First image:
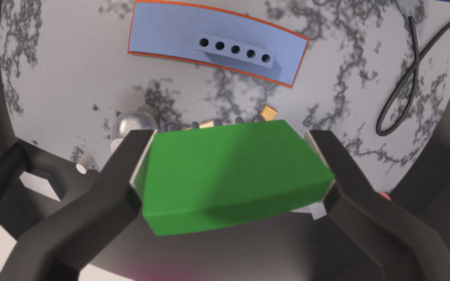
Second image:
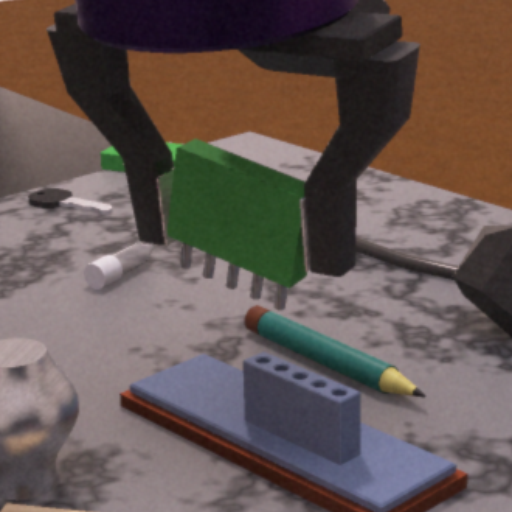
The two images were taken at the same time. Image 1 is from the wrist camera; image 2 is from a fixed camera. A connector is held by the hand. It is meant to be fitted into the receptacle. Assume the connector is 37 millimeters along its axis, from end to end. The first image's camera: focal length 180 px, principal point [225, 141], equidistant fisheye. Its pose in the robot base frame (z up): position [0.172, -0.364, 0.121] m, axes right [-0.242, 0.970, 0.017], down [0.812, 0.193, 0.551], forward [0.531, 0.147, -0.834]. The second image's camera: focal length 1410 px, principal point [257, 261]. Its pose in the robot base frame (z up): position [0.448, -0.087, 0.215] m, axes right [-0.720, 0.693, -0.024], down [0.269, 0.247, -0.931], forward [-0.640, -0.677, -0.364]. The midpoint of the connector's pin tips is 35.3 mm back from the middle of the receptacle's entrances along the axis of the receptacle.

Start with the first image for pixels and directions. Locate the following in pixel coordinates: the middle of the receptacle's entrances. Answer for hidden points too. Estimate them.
[235, 50]

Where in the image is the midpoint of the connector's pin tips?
[217, 122]

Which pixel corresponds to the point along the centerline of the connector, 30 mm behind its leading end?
[241, 186]

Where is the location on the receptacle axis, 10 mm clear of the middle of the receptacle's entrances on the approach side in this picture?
[237, 51]

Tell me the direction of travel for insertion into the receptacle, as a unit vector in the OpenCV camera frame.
[-0.02, -0.55, 0.83]

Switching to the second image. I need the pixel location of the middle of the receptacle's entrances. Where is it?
[300, 375]

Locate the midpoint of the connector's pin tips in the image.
[231, 286]

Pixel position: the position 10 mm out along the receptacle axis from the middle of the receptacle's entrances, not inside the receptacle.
[299, 345]

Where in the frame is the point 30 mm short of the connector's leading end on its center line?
[244, 191]

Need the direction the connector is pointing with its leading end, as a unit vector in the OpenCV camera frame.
[-0.13, 0.87, 0.48]

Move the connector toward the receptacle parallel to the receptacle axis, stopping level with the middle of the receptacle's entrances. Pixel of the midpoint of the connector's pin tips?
[235, 399]

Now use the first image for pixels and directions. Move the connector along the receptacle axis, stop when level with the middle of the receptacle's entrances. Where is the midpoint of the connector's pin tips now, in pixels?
[218, 92]

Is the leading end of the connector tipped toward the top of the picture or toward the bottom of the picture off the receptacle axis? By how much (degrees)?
up, 2°

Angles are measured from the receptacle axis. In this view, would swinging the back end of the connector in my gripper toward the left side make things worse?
No

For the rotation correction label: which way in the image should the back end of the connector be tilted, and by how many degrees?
Left, 12°

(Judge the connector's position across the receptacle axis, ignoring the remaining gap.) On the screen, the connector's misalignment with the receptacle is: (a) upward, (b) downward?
(b) downward

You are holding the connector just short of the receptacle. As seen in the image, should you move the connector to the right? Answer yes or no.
Yes

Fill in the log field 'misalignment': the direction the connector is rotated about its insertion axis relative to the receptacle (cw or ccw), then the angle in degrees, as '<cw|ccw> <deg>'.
ccw 14

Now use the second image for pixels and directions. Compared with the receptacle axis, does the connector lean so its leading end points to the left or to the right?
left

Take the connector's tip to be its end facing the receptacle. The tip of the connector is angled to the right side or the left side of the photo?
It is angled to the left side.

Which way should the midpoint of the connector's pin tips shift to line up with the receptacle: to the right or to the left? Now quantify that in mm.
right, 19 mm

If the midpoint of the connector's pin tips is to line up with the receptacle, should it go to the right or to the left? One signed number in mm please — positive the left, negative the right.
-19
